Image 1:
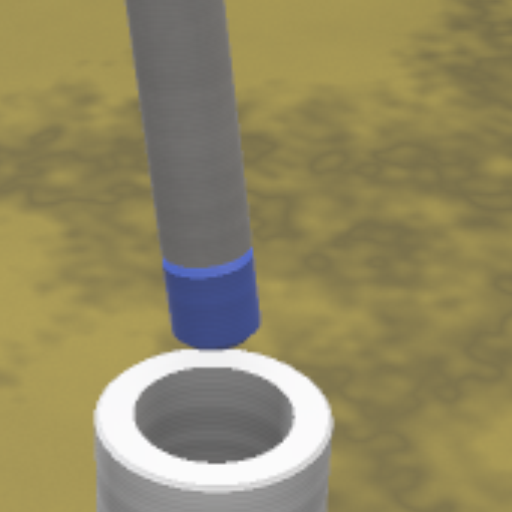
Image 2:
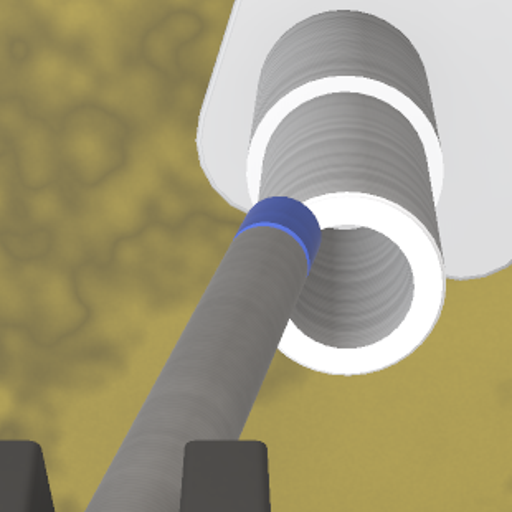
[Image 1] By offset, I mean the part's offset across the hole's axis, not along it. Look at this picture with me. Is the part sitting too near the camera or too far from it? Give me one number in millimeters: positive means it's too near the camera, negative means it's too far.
-9.8 mm
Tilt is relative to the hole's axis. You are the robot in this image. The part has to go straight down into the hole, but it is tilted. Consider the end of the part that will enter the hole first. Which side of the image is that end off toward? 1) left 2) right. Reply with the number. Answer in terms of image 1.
2
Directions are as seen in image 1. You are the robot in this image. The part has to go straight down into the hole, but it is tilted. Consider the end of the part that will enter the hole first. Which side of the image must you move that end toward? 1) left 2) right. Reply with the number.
1
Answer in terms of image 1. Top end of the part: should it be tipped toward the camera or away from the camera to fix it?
toward
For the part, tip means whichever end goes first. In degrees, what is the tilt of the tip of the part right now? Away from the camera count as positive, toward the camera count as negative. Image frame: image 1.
-5°
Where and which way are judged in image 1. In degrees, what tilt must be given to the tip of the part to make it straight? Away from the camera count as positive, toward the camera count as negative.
+5°
